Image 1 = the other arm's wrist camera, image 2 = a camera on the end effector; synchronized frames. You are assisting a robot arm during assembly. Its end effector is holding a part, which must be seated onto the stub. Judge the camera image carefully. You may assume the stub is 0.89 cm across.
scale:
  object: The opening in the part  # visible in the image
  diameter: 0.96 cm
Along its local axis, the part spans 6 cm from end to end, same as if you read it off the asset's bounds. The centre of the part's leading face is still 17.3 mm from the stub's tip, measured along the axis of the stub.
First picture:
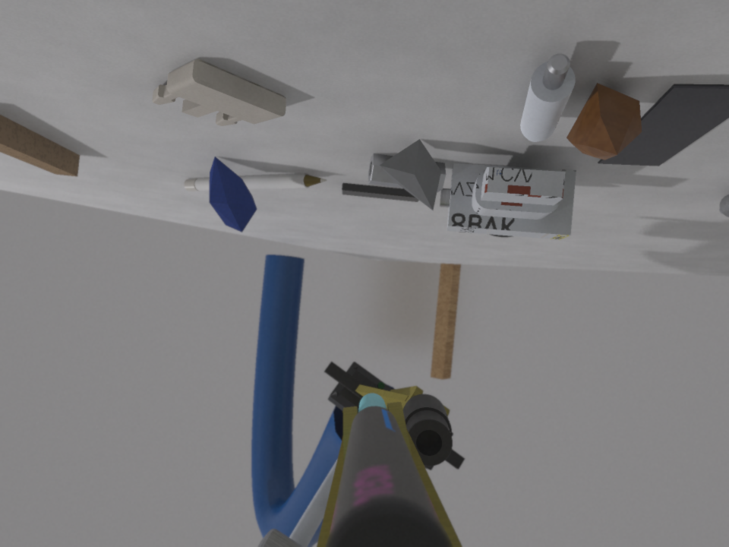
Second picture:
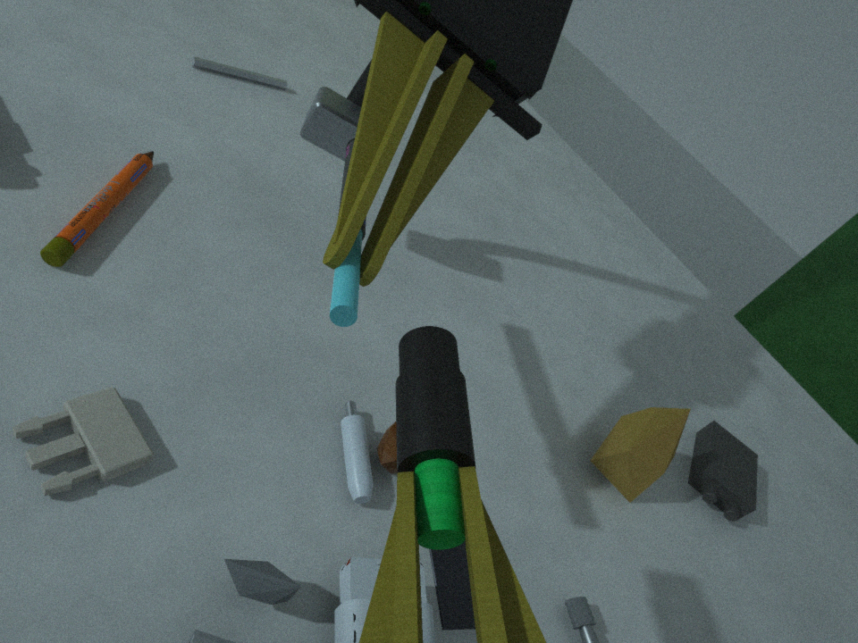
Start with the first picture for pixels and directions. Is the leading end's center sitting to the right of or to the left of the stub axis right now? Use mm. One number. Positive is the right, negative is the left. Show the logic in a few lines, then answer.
Leading end at (429, 442), stub at (372, 406)
Gap along the axis ≈ 17.3 mm
Pushed straight on, it lands at (435, 451)
Its miss has a component of 62.6 px to the right
Scale that way ≈ 2.93 px/mm
Offset = 62.6 / 2.93 = 21.4 mm
Final answer: 21.4

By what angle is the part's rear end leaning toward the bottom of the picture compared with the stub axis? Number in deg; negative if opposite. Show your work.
Leading end at (429, 442)
50 mm back along its center line: (423, 411)
If it were straight, that would be at (416, 423)
The difference has a component of 12.4 px toward the top of the picture
At about 2.18 px/mm, that's 12.4 / 2.18 = 5.7 mm
Its rear end leans asin(5.7 / 50) = 7° that way, so its leading end points toward the bottom of the picture
Final answer: -7

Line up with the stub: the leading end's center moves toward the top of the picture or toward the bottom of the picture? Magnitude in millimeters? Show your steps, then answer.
Leading end at (429, 442), stub at (372, 406)
Gap along the axis ≈ 17.3 mm
Pushed straight on, it lands at (435, 451)
Its miss has a component of 45.6 px toward the bottom of the picture
Scale that way ≈ 3.02 px/mm
Offset = 45.6 / 3.02 = 15.1 mm
Final answer: up, 15.1 mm

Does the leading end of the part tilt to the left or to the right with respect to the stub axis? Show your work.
Leading end at (429, 442)
50 mm back along its center line: (423, 411)
If it were straight, that would be at (416, 423)
The difference has a component of 7.3 px to the right
At about 2.12 px/mm, that's 7.3 / 2.12 = 3.4 mm
Its rear end leans asin(3.4 / 50) = 4° that way, so its leading end points to the left
Final answer: left
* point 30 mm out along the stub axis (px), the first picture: (371, 398)
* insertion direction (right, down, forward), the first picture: [-0.01, -0.14, -0.99]
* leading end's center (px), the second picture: (427, 345)
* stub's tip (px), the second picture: (343, 316)
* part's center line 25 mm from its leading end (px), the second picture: (432, 414)
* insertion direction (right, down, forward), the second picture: [-0.05, -0.64, 0.77]
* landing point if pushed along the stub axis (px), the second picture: (424, 310)

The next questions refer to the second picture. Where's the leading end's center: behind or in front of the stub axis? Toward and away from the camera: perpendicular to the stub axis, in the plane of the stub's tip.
in front

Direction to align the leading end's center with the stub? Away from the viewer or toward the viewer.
away
